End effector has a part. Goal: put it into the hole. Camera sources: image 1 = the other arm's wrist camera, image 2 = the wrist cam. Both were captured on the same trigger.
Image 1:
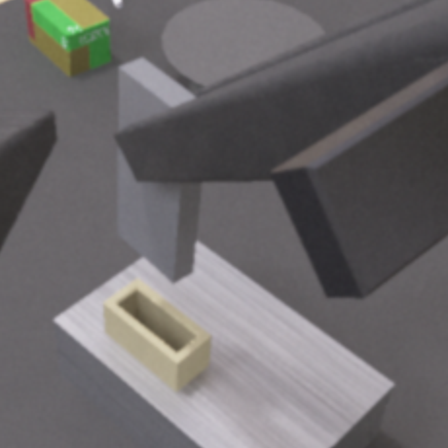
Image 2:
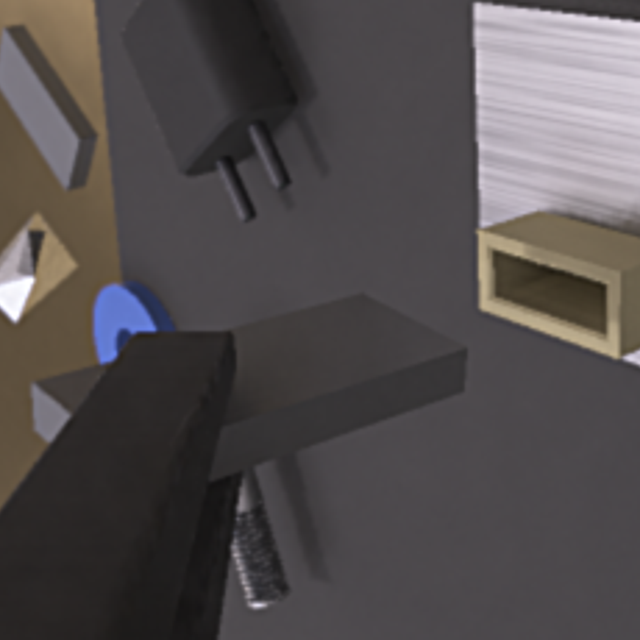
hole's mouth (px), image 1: (156, 318)
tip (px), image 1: (154, 253)
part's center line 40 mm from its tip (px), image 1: (161, 123)
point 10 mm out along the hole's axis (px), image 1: (156, 295)
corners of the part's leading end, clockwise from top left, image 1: (117, 234), (137, 224), (193, 273), (173, 284)
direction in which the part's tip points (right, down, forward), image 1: [-0.09, 0.68, 0.72]
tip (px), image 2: (412, 340)
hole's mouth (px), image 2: (545, 291)
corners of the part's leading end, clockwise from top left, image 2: (363, 292), (468, 347), (465, 391), (361, 334)
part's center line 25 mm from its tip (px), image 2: (260, 387)
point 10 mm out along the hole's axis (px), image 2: (497, 309)
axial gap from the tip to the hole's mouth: 25.6 mm
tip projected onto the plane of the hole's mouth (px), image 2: (542, 291)
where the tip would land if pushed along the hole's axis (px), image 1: (154, 317)

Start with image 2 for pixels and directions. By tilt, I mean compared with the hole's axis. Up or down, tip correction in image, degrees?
Up 3°

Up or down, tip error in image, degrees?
Down 3°

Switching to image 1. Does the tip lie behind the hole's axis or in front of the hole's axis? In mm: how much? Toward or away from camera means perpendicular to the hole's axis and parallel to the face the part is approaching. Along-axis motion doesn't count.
behind, 0.4 mm

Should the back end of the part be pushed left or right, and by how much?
Left, 2°

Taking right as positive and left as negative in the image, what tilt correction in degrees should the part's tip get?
2°
